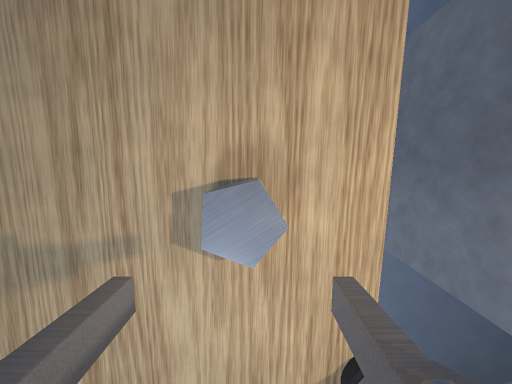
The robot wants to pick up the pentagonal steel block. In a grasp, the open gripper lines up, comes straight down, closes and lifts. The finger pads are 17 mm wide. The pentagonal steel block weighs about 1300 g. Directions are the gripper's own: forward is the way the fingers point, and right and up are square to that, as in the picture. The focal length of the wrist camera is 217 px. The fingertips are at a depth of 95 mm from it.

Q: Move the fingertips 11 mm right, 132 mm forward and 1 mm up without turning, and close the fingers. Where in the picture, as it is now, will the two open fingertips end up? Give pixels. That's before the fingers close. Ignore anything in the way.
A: (216, 216) and (298, 216)

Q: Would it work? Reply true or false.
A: false

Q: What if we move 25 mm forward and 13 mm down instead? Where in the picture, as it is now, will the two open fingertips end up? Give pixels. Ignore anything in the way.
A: (161, 288) and (315, 288)

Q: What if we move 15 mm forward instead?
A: (151, 276) and (321, 276)

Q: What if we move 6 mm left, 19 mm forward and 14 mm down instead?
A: (145, 298) and (307, 298)

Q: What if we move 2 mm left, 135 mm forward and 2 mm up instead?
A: (203, 214) and (285, 214)
